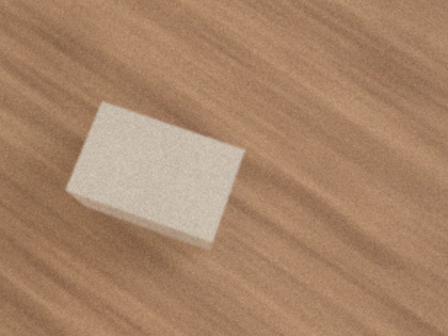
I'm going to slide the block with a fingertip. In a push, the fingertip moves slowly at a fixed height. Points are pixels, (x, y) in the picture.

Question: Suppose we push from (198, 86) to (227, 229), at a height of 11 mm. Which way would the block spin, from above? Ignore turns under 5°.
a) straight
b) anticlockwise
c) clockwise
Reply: c
